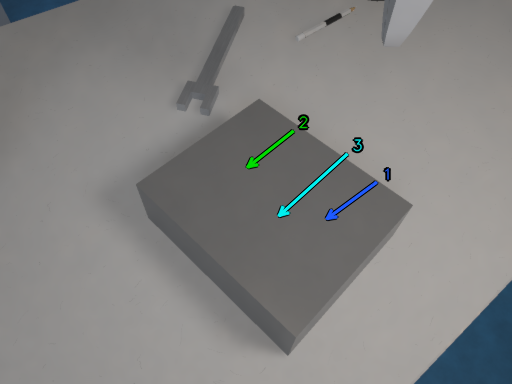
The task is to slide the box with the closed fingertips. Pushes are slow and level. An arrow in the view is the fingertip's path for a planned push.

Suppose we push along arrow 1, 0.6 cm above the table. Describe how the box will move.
It slides, and turns clockwise by about 15° (seen from above).

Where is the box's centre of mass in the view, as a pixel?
(271, 211)
